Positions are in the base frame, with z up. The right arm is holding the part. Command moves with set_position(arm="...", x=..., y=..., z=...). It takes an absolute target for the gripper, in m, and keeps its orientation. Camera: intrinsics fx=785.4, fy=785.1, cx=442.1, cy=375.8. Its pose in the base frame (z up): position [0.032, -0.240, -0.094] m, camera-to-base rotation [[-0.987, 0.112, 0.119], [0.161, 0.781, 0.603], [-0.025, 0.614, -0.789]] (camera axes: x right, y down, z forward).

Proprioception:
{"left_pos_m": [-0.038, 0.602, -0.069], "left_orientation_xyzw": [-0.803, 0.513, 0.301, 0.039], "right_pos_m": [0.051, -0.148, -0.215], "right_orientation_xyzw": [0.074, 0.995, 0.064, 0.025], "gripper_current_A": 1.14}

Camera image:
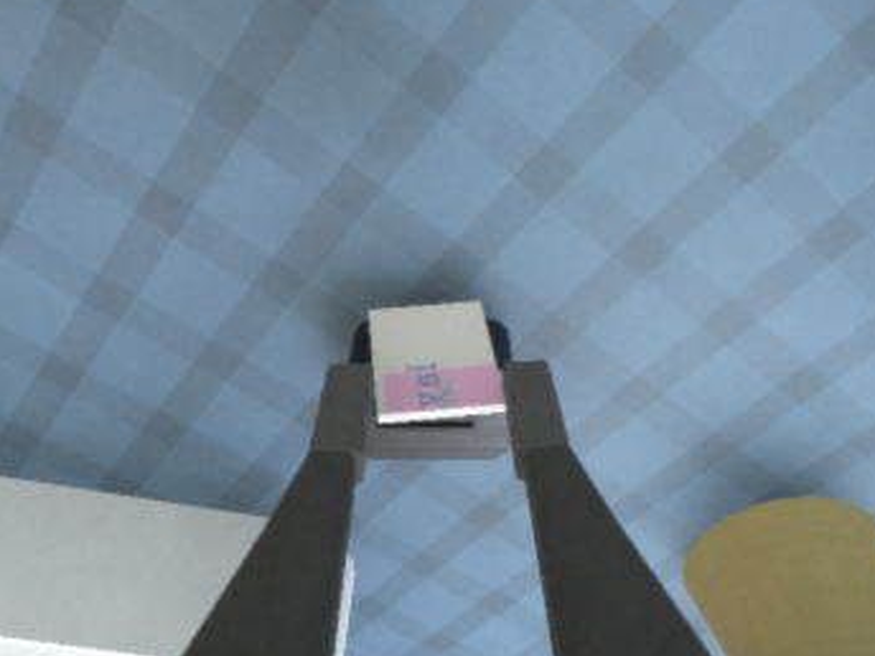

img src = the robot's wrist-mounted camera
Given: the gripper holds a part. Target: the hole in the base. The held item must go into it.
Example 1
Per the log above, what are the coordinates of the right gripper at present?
[0.051, -0.148, -0.215]

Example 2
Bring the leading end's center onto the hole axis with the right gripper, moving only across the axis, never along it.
set_position(arm="right", x=0.058, y=-0.112, z=-0.215)

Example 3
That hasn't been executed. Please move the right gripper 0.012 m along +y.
set_position(arm="right", x=0.051, y=-0.136, z=-0.215)
